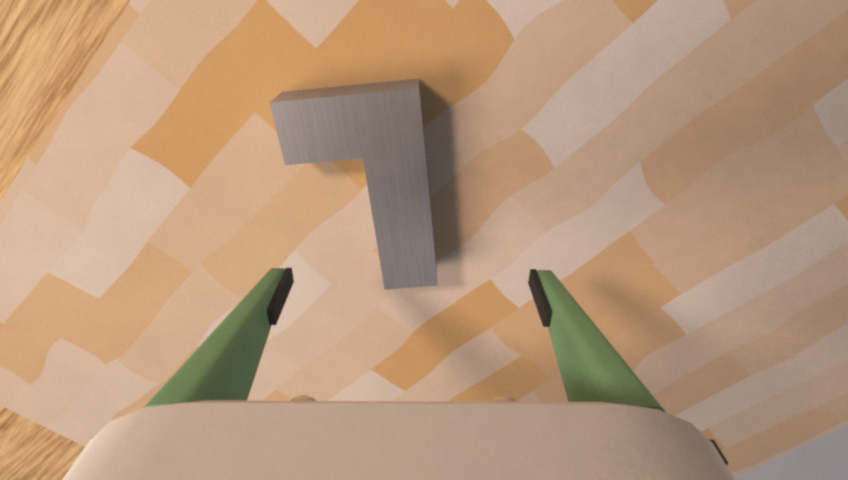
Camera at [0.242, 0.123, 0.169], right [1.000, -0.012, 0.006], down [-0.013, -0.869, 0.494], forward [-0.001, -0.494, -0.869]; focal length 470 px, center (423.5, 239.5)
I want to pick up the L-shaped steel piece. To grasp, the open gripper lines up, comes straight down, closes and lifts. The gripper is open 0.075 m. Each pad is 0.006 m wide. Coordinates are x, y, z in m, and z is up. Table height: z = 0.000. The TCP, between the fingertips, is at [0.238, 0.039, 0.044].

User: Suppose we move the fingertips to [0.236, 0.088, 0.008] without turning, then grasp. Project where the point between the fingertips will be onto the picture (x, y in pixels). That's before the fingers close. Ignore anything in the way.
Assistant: [401, 92]

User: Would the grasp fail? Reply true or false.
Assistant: true
